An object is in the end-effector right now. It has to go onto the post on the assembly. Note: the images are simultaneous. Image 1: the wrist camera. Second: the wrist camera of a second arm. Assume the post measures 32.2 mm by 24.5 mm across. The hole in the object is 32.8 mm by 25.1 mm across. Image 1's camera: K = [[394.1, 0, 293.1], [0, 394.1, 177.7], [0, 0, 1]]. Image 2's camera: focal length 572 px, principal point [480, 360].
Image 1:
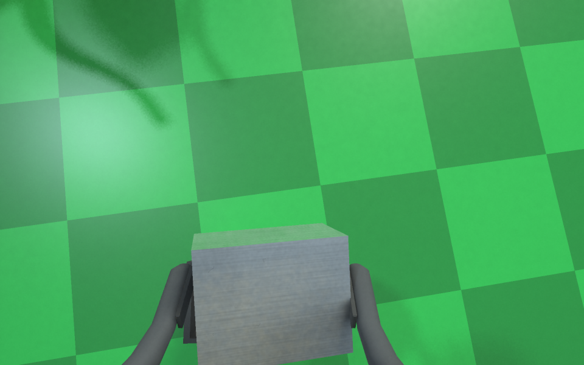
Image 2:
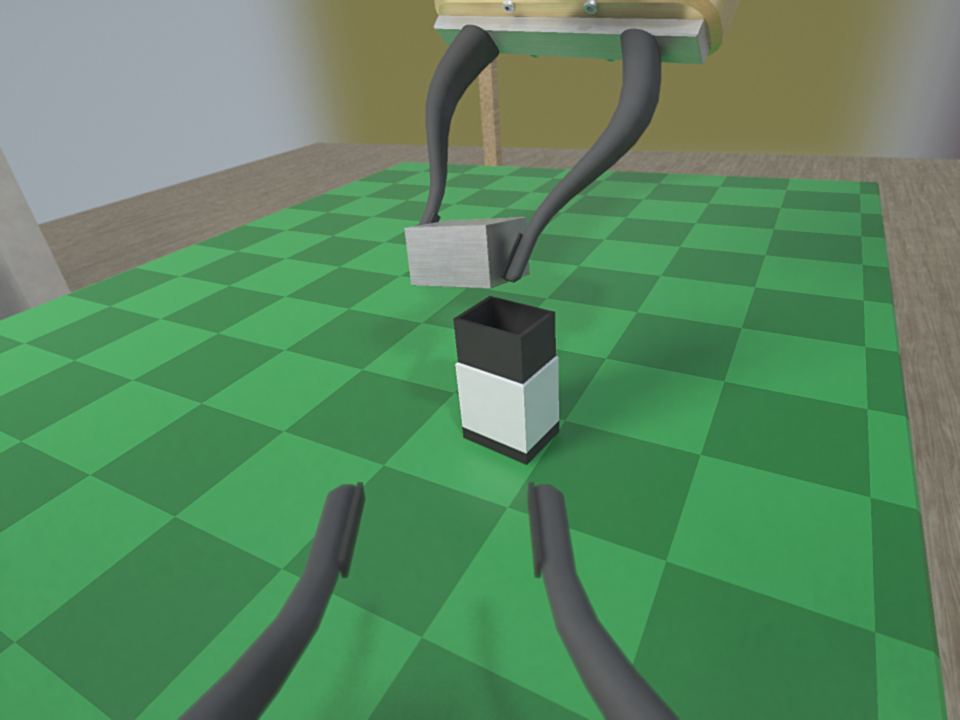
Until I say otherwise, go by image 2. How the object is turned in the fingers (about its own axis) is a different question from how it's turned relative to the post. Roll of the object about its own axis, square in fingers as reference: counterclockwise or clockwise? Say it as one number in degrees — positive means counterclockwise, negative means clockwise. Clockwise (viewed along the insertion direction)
+3

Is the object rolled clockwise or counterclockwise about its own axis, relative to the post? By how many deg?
counterclockwise, 5°

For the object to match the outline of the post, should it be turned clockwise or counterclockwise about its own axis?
clockwise

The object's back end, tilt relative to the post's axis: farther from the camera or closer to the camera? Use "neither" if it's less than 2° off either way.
farther

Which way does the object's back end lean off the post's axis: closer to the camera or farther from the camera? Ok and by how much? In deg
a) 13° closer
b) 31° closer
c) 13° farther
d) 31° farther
c

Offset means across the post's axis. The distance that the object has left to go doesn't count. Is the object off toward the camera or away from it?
toward

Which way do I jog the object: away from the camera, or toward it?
away
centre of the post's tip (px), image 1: [237, 301]
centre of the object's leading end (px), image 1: [262, 277]
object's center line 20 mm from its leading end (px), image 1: [275, 302]
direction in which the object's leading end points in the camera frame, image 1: [-0.22, -0.03, 0.98]
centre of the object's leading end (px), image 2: [470, 280]
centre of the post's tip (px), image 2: [504, 315]
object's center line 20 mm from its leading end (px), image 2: [466, 226]
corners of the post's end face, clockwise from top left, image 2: [452, 318], [489, 295], [555, 311], [520, 337]
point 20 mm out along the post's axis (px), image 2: [501, 267]
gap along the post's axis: 16.6 mm
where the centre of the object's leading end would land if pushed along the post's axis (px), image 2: [474, 319]
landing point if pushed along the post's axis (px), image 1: [262, 272]
